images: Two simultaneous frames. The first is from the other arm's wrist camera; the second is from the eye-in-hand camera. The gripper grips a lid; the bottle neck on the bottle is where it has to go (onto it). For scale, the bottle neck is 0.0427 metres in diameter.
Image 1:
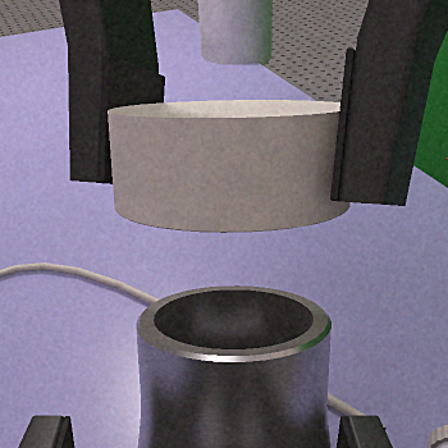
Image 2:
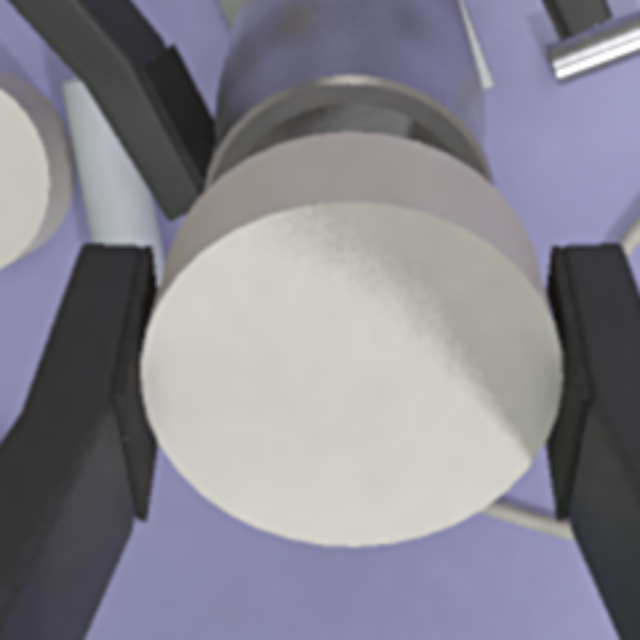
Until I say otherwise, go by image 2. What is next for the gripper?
It's lined up and straight, so guide it straight on.
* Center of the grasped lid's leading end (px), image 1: (231, 203)
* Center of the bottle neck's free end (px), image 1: (233, 316)
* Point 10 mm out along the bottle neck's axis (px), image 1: (232, 272)
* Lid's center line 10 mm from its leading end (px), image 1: (231, 154)
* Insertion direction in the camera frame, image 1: [0.02, 0.93, 0.36]
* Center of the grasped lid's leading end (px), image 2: (352, 304)
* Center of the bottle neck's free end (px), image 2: (350, 215)
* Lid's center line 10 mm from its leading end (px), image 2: (351, 347)
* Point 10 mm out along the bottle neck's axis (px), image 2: (350, 248)
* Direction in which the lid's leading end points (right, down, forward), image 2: [0.00, -0.32, 0.95]
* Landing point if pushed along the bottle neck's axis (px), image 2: (352, 215)
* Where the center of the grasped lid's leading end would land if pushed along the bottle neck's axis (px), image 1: (232, 316)

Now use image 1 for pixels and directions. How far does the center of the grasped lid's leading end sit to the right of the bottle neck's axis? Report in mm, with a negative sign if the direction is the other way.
-0.2
